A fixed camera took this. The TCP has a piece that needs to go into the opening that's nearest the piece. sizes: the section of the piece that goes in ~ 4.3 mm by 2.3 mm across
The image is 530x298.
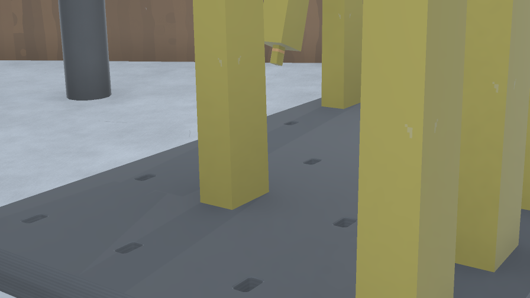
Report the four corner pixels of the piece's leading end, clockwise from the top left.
[269, 62], [276, 63], [282, 66], [276, 65]
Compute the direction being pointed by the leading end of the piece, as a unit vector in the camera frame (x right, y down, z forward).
[-0.17, 0.99, 0.01]
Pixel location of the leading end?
[276, 64]
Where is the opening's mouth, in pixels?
[291, 122]
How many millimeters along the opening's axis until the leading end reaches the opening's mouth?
17 mm
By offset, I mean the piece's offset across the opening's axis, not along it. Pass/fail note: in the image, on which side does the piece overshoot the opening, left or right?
Left
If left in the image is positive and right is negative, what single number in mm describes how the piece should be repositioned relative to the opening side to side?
-4 mm
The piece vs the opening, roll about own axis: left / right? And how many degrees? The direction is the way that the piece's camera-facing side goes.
Unclear from this view: somewhere between 21 degrees left and 12 degrees right. I'd look again from closer, or from another side.
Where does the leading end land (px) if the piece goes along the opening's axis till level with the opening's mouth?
[277, 119]
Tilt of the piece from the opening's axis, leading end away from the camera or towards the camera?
towards
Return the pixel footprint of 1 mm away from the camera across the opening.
0.8
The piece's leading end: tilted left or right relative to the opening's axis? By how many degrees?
left, 10 degrees
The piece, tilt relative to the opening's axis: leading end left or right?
left
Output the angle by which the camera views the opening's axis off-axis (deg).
76 degrees
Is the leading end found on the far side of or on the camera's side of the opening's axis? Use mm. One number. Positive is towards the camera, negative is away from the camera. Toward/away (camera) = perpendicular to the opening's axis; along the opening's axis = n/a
-5
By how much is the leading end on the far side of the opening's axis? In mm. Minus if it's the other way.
5
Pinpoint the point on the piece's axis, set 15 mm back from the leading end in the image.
[284, 15]
